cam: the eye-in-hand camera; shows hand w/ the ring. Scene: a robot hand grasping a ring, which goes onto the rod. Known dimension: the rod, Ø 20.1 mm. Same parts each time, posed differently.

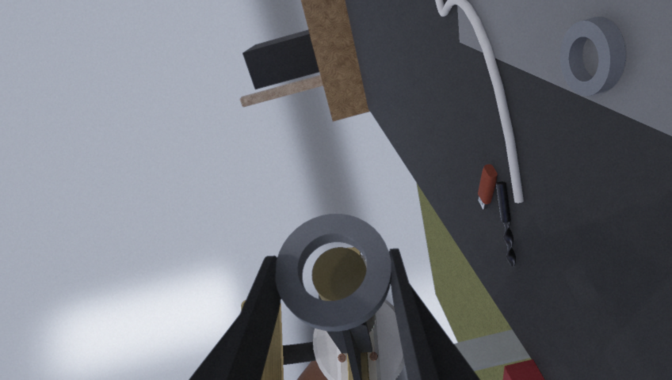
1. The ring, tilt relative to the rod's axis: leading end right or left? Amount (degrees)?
1° right

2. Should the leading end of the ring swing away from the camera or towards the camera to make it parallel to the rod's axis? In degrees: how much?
2° away

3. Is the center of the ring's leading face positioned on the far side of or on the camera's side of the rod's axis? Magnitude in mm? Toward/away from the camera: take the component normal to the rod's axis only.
5.5 mm to the camera's side

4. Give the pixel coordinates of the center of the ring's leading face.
(335, 273)

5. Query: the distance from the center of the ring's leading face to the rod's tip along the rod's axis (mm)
18.5

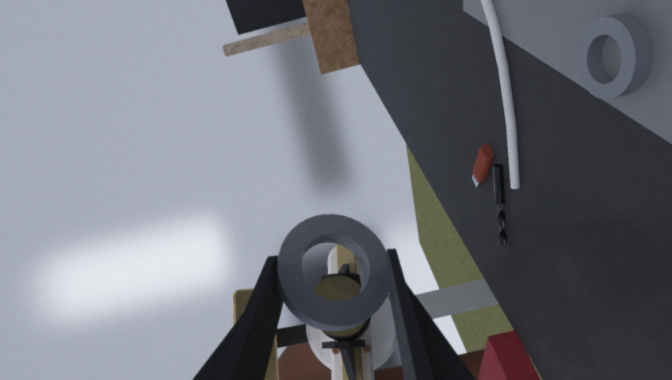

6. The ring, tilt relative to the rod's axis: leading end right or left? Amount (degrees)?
18° left

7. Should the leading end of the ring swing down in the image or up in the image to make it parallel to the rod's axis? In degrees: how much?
11° up

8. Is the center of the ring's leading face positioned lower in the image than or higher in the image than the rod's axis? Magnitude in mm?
8.1 mm higher

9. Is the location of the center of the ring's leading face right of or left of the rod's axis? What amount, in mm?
1.0 mm left

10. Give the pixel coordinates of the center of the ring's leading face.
(331, 273)

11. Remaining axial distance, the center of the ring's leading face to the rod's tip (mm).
Hard to tell when looking along the axis: about 15 to 29 mm. A look from the side would help.

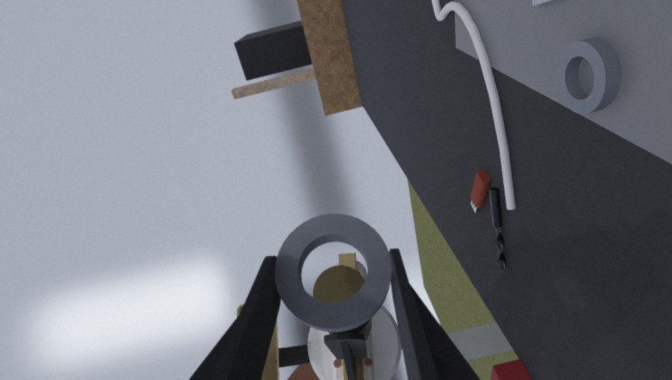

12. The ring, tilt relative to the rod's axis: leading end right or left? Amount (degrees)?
0°

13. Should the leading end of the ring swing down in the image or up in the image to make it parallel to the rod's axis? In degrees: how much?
0°

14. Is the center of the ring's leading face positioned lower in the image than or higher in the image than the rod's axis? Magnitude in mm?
0.0 mm

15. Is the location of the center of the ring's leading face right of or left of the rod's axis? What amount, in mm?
0.0 mm

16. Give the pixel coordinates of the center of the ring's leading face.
(334, 273)

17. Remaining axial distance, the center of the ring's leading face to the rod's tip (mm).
Hard to tell when looking along the axis: about 22 to 37 mm. A look from the side would help.

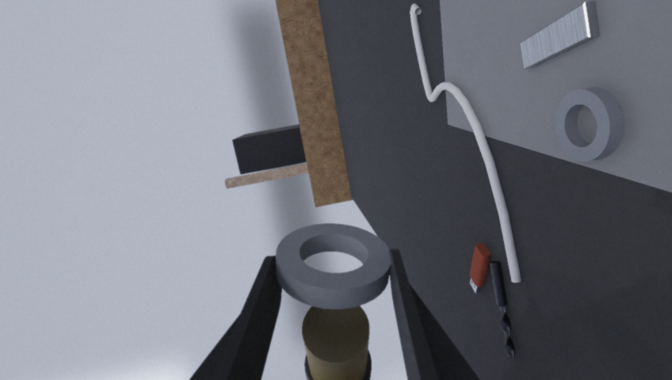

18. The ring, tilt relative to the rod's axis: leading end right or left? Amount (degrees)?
5° left

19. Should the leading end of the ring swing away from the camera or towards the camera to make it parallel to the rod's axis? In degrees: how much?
21° away

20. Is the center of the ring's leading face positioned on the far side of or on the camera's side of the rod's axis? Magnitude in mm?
14.5 mm to the far side

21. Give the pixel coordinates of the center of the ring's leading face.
(332, 270)

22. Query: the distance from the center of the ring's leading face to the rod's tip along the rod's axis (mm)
7.8
